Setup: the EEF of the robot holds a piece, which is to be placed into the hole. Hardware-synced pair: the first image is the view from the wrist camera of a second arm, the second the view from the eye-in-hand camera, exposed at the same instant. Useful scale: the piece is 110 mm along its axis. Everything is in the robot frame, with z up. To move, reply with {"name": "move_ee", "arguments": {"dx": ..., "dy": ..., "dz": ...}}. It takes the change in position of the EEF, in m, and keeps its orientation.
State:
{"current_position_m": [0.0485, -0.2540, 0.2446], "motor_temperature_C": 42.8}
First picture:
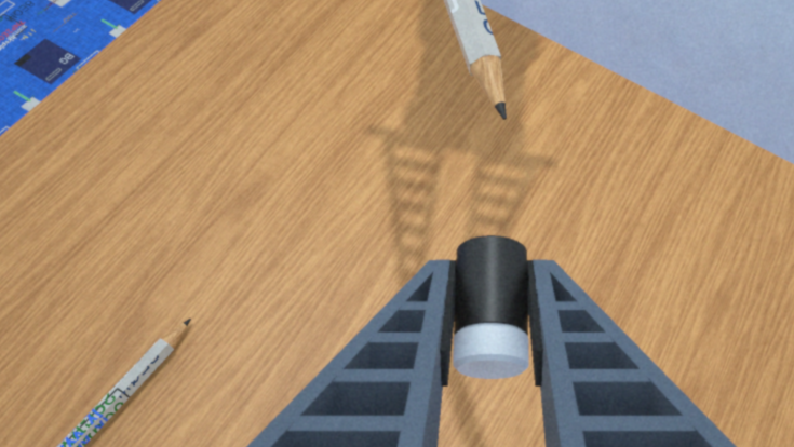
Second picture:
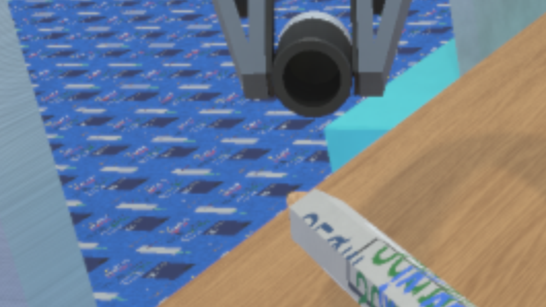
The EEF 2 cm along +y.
{"name": "move_ee", "arguments": {"dx": 0.0000, "dy": 0.0200, "dz": 0.0000}}
